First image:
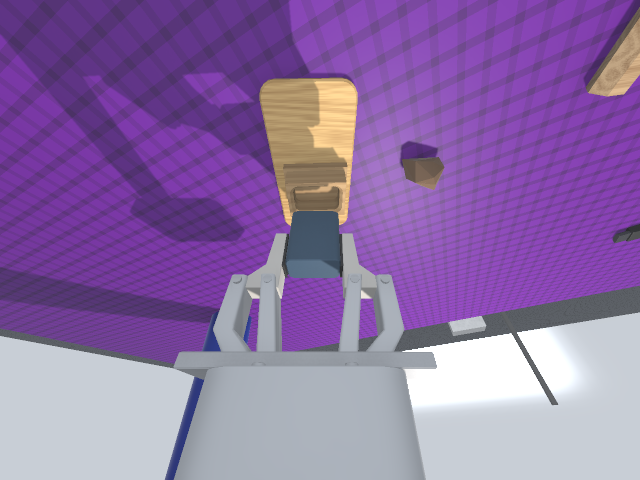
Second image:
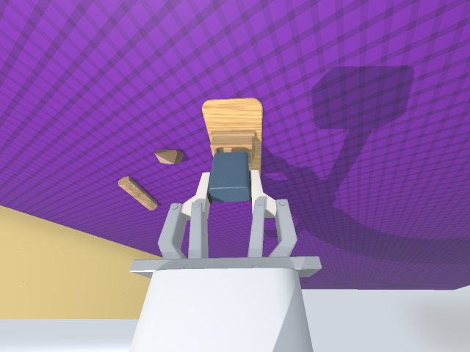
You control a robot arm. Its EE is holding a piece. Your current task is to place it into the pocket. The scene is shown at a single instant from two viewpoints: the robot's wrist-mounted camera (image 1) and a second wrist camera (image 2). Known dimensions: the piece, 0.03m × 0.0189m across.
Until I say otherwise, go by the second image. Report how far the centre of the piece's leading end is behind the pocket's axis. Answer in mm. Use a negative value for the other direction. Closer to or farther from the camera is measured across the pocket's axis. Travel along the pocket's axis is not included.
-7.6

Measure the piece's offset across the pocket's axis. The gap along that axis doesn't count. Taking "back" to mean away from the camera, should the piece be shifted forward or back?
back

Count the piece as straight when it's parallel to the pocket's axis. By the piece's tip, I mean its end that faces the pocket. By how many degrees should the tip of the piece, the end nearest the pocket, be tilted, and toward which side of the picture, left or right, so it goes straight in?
3° to the right

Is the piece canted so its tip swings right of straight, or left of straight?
Left

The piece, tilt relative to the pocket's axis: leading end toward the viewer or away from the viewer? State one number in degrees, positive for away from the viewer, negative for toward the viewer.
1

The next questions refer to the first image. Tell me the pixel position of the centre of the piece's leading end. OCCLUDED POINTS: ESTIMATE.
[315, 221]

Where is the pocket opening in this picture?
[316, 200]

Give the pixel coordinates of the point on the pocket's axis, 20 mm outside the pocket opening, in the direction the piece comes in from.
[317, 221]

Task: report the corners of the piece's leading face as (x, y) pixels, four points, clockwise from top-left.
[292, 211], [337, 211], [336, 230], [296, 230]

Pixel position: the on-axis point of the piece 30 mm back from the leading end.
[314, 256]

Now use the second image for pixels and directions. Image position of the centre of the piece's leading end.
[231, 159]

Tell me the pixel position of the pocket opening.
[232, 156]

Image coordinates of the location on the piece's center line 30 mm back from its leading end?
[230, 185]

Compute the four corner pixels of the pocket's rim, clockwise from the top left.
[215, 149], [247, 148], [248, 163], [218, 164]

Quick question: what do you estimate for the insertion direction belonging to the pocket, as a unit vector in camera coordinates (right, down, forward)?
[0.05, -0.78, 0.62]

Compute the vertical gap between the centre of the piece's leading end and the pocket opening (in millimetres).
12.0 mm

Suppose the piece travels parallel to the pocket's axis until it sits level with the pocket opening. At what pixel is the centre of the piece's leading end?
[232, 150]

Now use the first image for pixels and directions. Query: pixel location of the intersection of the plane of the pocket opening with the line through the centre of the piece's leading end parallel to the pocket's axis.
[315, 209]

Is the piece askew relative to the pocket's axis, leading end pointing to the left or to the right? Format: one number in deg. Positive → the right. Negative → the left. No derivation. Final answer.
3

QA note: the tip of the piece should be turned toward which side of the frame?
Left

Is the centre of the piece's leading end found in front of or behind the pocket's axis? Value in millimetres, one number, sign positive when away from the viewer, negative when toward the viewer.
7.5

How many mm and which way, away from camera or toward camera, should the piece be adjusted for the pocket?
7.5 mm toward the camera.
